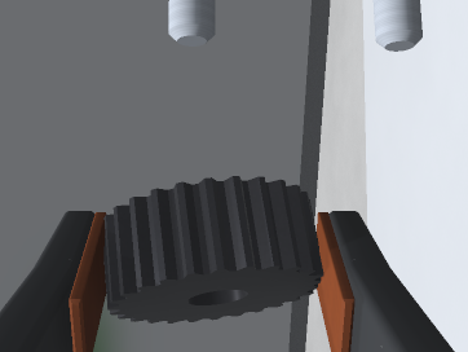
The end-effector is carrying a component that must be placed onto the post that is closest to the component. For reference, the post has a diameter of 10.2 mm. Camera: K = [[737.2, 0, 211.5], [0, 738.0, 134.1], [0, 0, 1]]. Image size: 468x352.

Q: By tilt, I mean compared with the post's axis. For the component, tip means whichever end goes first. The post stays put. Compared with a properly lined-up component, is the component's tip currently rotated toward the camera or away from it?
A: The tip is rotated 11° away from the camera.
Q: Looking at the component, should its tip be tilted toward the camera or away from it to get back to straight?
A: toward
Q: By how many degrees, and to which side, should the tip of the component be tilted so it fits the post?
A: 7° to the right
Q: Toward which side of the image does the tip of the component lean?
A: Left
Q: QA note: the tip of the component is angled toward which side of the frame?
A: Left
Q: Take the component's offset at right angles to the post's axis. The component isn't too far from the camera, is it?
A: Yes, it is.
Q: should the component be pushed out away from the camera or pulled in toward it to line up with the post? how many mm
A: pulled in toward the camera, 1.8 mm
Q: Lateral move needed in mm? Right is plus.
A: -3.3 mm
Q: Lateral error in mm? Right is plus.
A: 3.3 mm
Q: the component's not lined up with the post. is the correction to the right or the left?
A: to the left
